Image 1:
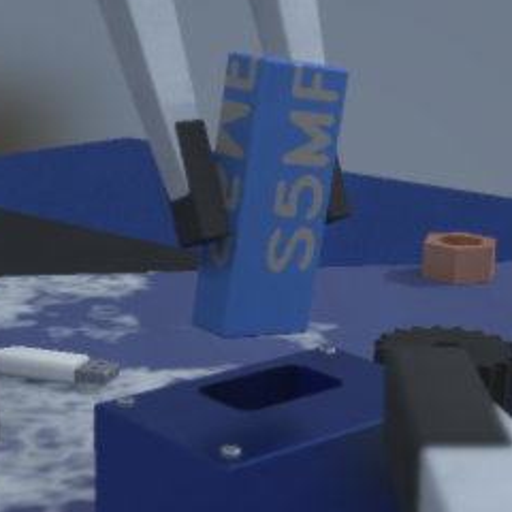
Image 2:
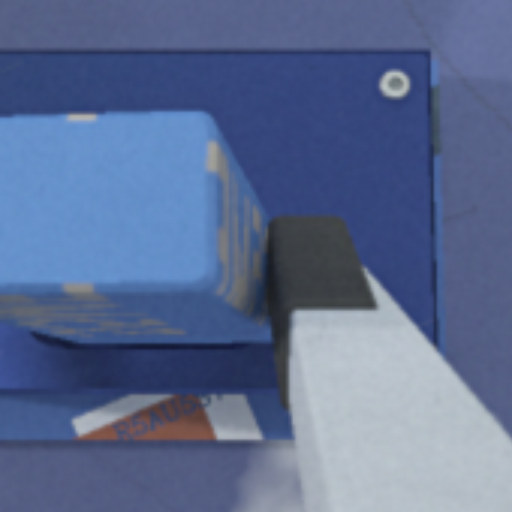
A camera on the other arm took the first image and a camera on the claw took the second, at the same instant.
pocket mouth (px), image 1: x=271, y=386
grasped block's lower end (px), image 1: x=249, y=328
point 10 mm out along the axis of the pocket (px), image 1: x=272, y=347
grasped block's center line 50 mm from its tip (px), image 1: x=280, y=122
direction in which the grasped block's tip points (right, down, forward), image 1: [-0.15, 0.96, 0.23]
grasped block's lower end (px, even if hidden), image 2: x=177, y=289
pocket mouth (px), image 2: x=147, y=274
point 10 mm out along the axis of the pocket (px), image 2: x=143, y=267
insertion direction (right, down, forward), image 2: [0.00, 0.14, 0.99]
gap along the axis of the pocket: 14.9 mm
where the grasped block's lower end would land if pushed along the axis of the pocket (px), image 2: x=180, y=296
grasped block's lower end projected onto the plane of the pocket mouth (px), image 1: x=248, y=386
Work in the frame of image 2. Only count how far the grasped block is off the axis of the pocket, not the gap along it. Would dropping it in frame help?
No
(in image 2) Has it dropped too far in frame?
Yes
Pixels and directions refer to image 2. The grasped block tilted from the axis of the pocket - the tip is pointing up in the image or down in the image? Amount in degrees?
down, 1.8°
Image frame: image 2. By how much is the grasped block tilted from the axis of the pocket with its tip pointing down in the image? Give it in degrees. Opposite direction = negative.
+1.8
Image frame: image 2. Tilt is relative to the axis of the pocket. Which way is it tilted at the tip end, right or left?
right
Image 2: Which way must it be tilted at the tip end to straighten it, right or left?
left
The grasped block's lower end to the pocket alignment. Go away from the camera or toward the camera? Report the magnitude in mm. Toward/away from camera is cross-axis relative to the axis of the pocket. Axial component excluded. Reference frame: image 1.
away, 0.6 mm
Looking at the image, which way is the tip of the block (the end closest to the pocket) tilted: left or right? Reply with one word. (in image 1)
left
